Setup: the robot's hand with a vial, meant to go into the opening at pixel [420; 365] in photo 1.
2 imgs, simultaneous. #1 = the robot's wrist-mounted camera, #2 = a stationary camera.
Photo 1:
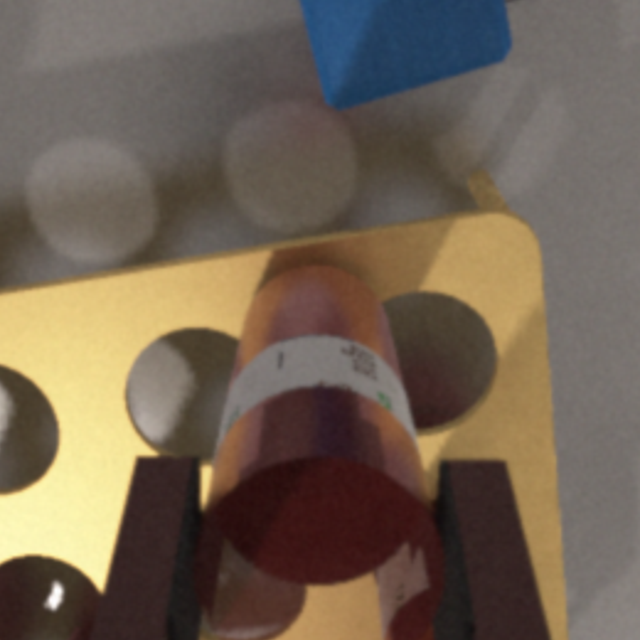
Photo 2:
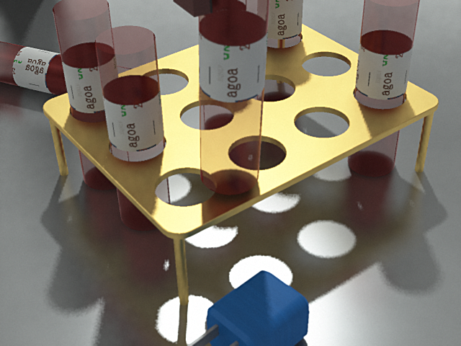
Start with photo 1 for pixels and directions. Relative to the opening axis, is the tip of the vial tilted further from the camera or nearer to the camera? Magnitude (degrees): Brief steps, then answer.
If it were straight, the vial would be seen about 19° from end-on
It's seen about 14° from end-on
Its rear end leans 19 - 14 = 5° nearer to the camera, so its tip points further from the camera
Final answer: Further, 5°

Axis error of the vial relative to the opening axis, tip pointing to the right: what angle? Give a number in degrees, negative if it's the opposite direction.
-1

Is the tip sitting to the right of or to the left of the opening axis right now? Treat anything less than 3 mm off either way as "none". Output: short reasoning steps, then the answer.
Tip at [315, 338], opening at [420, 365]
Gap along the axis ≈ 3.2 mm
Pushed straight in, it lands at [315, 332]
Its miss has a component of 100.8 px to the left
Scale that way ≈ 5.23 px/mm
Offset = 100.8 / 5.23 = 19.3 mm
Final answer: Left

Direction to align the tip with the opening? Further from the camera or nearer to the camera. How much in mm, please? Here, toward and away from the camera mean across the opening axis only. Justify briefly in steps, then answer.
Photo 1: tip at [315, 338], opening at [420, 365]
Photo 2: tip at [229, 175], opening at [185, 186]
Let g be the gap along the axis, d the offset away from photo 1's camera, and s the offset to the right in photo 1
s ≈ -19.3 mm
In photo 1 it looks -9.5 mm out along the axis: 0.35 g + 0.93 d + 0.1 s = -9.5
In photo 2 it looks 3.5 mm out along the axis: 0.78 g + 0.55 d - 0.31 s = 3.5
Solving: g = 3.5 mm, d = -9.4 mm
Final answer: Further, 9.4 mm

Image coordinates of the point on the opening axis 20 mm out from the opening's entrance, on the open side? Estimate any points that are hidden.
[428, 404]

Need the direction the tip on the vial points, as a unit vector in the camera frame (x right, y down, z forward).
[0.06, -0.39, 0.92]

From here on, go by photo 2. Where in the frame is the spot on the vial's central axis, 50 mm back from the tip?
[231, 90]

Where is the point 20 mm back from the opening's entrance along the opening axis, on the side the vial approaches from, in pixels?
[183, 152]

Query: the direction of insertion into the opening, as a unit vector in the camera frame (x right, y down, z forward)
[0.02, 0.78, 0.62]

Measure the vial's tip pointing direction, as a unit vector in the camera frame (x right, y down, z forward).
[-0.02, 0.74, 0.68]

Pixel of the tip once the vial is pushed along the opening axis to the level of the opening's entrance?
[229, 181]
